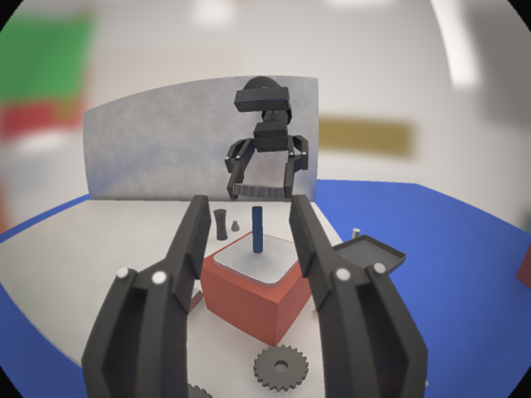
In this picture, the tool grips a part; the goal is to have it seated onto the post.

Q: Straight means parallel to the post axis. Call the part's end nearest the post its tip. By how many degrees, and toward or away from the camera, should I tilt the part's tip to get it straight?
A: 10 degrees, away from the camera.
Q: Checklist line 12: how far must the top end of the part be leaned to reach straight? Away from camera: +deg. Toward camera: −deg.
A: -10°
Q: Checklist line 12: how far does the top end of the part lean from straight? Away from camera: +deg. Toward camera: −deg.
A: 10°
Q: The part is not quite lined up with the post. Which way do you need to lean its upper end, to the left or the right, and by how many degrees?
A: To the left, 5°
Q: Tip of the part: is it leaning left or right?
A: Left.
